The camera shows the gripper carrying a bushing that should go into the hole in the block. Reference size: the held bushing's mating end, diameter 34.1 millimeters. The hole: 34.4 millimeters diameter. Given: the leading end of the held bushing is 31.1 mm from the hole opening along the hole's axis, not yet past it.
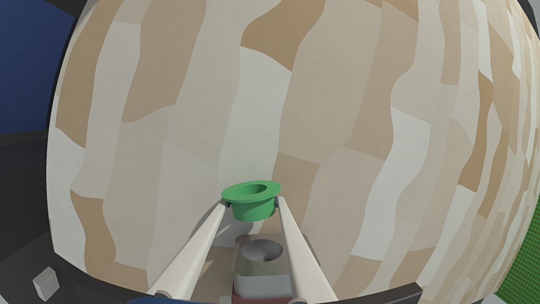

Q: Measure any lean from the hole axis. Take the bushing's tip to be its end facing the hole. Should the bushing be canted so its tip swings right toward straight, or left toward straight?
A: Left
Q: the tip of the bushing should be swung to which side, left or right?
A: left
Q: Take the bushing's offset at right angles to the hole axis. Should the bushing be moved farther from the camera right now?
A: No
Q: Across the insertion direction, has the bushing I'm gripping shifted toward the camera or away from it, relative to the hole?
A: It has shifted away from the camera.
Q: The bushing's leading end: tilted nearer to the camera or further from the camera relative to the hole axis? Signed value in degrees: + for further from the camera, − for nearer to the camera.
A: 0
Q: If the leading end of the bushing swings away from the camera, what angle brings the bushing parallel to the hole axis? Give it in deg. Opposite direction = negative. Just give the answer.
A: 0
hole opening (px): (262, 249)
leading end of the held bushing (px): (254, 212)
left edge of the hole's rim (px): (241, 249)
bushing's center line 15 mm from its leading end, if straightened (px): (254, 194)
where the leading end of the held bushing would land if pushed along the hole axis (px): (255, 245)
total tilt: 7°
